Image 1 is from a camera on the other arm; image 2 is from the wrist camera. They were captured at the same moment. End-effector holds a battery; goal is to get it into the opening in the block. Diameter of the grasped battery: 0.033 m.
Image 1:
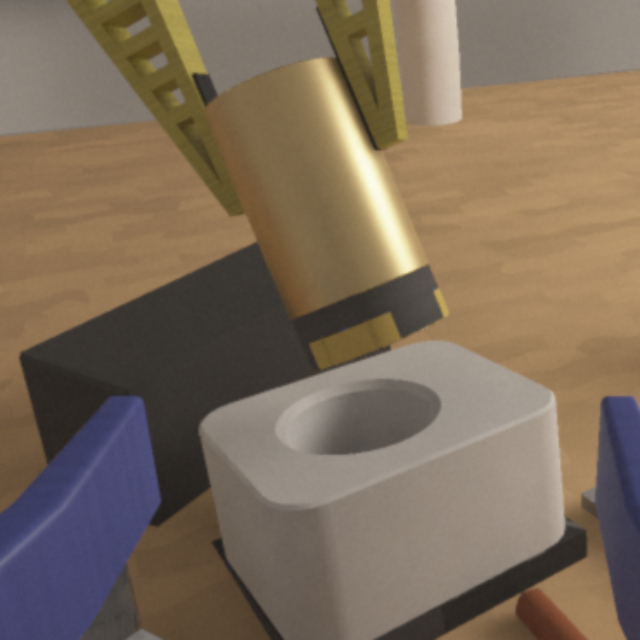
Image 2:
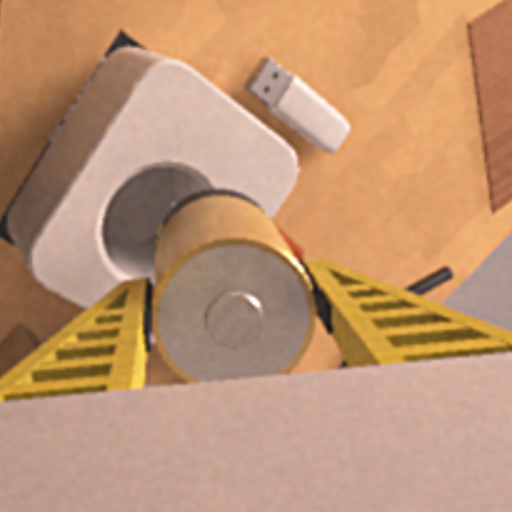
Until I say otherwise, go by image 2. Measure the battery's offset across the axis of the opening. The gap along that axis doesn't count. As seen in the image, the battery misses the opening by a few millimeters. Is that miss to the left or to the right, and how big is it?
To the right, 9 mm
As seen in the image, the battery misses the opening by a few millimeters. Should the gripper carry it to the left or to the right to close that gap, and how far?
To the left, 9 mm
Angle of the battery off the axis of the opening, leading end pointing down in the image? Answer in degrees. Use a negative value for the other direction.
+7
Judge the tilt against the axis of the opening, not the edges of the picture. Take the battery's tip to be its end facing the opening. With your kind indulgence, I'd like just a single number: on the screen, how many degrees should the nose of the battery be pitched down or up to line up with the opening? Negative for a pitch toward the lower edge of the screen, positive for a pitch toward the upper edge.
+7°
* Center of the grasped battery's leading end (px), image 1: (381, 342)
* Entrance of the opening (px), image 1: (359, 413)
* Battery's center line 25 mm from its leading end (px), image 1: (338, 239)
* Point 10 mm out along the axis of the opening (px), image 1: (353, 374)
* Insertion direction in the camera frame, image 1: [0.09, 0.95, 0.30]
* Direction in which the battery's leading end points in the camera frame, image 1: [0.38, 0.92, 0.06]
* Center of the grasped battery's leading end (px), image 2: (216, 248)
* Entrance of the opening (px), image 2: (161, 228)
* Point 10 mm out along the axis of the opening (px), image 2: (173, 238)
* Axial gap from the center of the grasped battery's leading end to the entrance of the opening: 19 mm
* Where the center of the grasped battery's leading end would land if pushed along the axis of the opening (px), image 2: (190, 227)
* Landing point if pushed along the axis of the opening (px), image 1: (392, 418)
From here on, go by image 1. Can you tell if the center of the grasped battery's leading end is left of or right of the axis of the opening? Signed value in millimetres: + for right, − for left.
+7
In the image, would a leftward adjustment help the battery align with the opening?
Yes
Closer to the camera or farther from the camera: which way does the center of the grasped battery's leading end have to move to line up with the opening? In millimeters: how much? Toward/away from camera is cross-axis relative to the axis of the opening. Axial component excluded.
5 mm farther
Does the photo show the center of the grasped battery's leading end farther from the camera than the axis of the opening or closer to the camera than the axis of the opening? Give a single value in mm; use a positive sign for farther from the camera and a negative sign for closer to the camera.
-5
